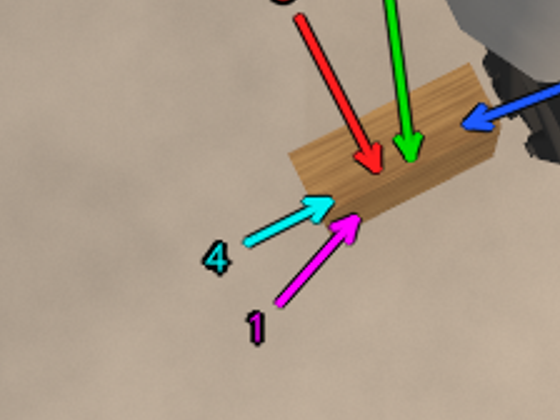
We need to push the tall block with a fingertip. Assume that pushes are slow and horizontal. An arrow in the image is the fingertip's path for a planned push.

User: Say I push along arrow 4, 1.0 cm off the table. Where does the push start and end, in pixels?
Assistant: From (247, 242) to (328, 201)

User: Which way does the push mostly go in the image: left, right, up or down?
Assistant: right

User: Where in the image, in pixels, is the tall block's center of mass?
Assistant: (397, 155)

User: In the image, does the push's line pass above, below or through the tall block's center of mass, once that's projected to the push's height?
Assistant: Through it

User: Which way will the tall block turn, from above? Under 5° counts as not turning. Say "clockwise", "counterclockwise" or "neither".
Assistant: neither
